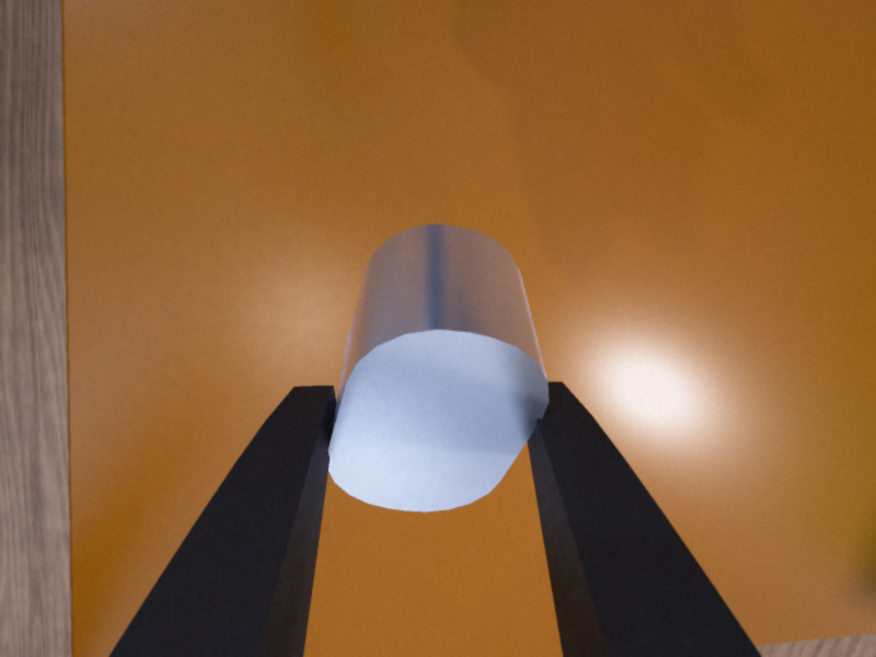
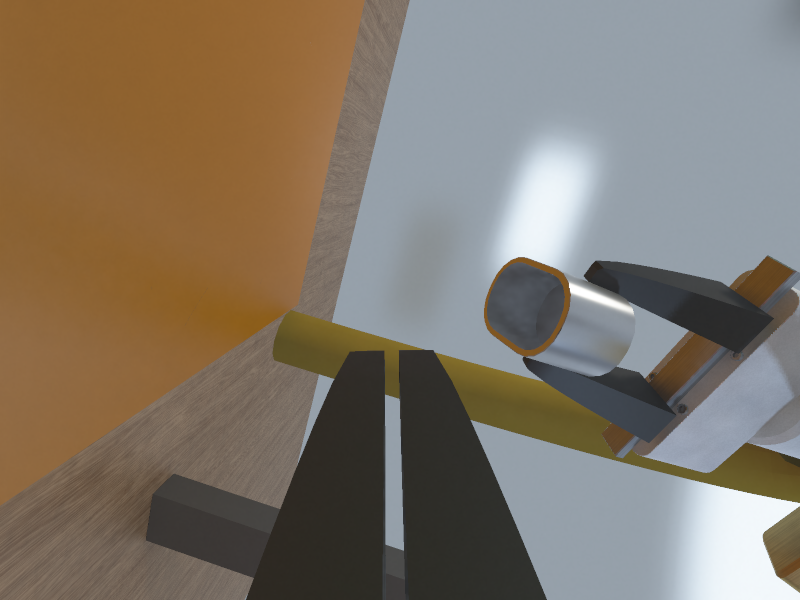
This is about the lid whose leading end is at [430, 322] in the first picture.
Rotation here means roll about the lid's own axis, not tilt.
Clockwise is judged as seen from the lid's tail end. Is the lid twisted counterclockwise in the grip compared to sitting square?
No
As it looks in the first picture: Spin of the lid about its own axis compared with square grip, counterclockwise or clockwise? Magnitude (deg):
Clockwise, 17 deg
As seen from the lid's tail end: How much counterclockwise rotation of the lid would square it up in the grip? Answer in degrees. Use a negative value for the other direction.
+17
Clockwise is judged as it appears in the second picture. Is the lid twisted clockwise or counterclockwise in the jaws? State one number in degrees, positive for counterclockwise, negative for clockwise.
+17
